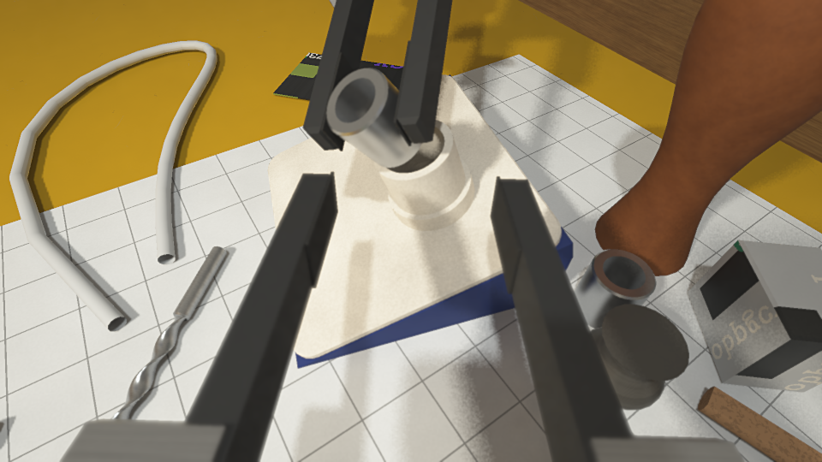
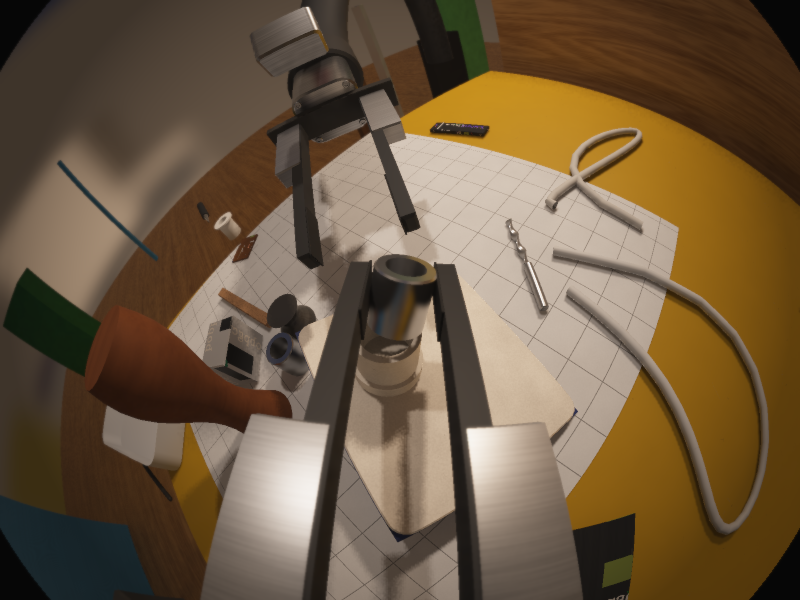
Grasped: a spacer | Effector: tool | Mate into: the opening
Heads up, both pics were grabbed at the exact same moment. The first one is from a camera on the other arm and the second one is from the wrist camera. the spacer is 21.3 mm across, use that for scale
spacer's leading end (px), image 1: (396, 137)
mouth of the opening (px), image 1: (412, 147)
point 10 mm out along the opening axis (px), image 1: (402, 125)
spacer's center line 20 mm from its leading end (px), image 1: (360, 104)
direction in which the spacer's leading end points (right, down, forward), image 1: [0.49, 0.27, 0.83]
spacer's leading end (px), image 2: (395, 321)
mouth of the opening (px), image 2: (385, 331)
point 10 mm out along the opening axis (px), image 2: (385, 315)
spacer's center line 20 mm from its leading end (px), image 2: (405, 273)
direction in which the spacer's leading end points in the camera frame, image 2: [-0.17, 0.84, 0.52]
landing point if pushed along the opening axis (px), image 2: (395, 330)
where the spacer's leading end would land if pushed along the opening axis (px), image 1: (402, 149)

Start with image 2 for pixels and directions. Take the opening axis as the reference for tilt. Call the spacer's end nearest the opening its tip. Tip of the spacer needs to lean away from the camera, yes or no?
Yes

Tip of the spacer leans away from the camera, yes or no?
No

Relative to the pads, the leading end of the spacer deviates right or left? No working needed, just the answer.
left

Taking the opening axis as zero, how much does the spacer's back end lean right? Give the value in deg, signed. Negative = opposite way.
10
